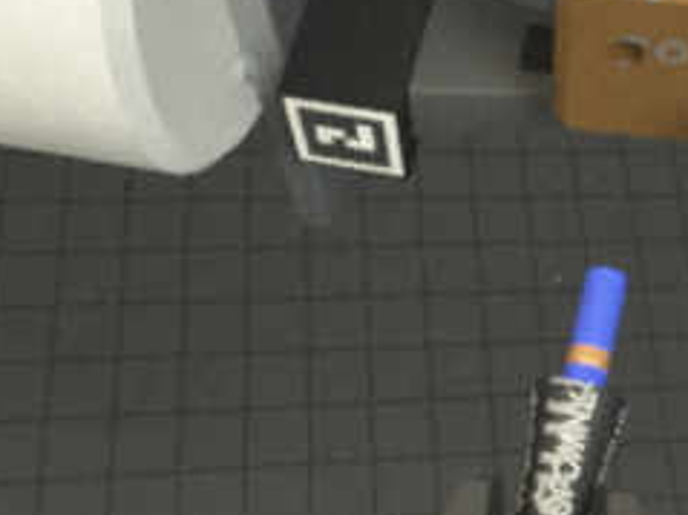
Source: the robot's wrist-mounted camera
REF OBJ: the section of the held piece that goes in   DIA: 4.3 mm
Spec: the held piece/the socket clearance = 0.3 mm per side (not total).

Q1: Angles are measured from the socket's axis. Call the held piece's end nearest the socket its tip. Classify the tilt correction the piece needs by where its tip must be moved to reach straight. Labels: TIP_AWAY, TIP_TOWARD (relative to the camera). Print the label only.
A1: TIP_AWAY
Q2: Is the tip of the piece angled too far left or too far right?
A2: Too far right
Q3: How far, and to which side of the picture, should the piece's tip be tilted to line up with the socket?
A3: 7° to the left
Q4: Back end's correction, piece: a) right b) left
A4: a
